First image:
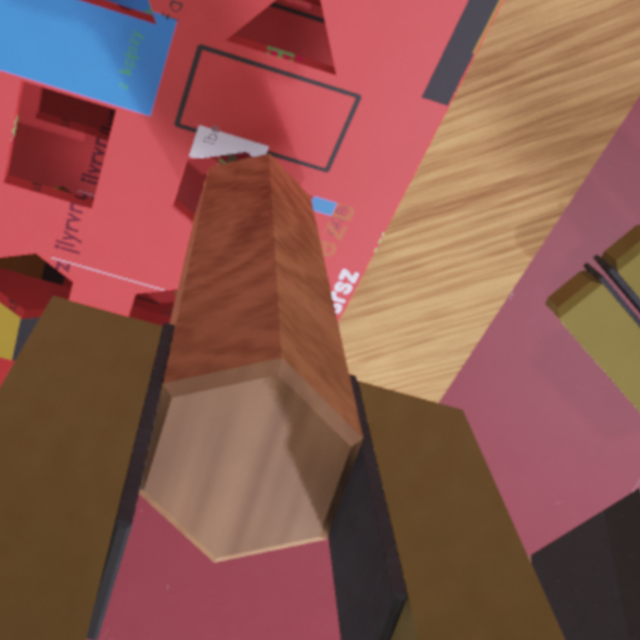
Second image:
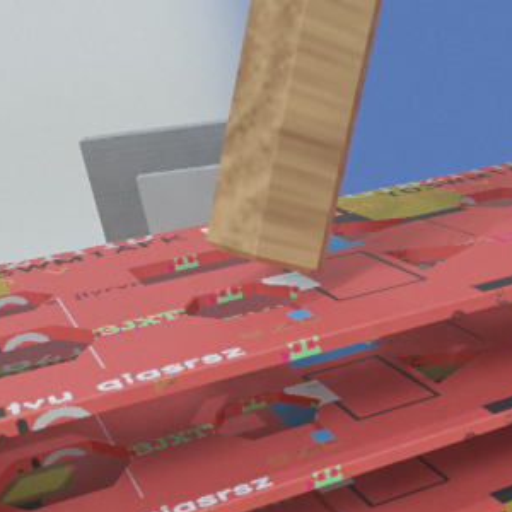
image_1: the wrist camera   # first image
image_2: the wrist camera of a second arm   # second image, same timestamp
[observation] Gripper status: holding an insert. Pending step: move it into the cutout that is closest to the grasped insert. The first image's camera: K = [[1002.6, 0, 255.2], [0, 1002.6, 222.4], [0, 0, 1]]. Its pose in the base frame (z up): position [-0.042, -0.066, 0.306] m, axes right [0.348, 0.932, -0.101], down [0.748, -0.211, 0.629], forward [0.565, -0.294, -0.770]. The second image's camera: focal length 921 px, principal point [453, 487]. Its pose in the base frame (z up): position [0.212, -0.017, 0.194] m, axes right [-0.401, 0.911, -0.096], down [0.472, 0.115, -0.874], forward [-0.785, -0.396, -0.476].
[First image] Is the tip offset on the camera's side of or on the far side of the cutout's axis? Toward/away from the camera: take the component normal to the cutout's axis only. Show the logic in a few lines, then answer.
The first image: tip at [251, 208], cutout at [230, 198]
The second image: tip at [265, 259], cutout at [242, 298]
Let g be the gap along the axis, d the offset away from the first image's camera, and s the offset to the right in the first image
s ≈ 4.6 mm
In the first image it looks 1.1 mm out along the axis: 0.62 g + 0.78 d - 0.01 s = 1.1
In the second image it looks 6.4 mm out along the axis: 0.96 g - 0.1 d - 0.24 s = 6.4
Solving: g = 7.4 mm, d = -4.4 mm
=> Camera's side
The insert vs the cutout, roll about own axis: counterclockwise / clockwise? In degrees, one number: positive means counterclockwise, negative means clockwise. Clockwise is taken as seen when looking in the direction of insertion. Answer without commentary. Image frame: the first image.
1
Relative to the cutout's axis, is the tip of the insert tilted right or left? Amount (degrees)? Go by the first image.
Left, 2 degrees
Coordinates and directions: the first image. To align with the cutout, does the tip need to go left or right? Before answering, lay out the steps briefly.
Tip at [251, 208], cutout at [230, 198]
Gap along the axis ≈ 7.4 mm
Pushed straight in, it lands at [255, 186]
Its miss has a component of 22.6 px right
Scale that way ≈ 4.88 px/mm
Offset = 22.6 / 4.88 = 4.6 mm
=> Left
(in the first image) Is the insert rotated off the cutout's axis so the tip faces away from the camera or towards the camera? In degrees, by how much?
Away, 24 degrees
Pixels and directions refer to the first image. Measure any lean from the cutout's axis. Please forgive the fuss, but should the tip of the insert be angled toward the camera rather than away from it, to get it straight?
Yes
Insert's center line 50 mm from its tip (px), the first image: [250, 293]
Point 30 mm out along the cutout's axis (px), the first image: [210, 298]
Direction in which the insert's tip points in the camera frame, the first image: [0.00, -0.27, 0.96]
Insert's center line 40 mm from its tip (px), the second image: [311, 38]
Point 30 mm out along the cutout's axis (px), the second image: [207, 137]
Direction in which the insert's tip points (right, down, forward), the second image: [-0.26, 0.93, 0.25]
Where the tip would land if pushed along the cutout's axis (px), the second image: [272, 297]
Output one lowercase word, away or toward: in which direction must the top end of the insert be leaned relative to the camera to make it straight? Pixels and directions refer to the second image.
toward
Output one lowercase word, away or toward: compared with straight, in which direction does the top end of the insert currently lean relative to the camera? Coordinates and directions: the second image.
away
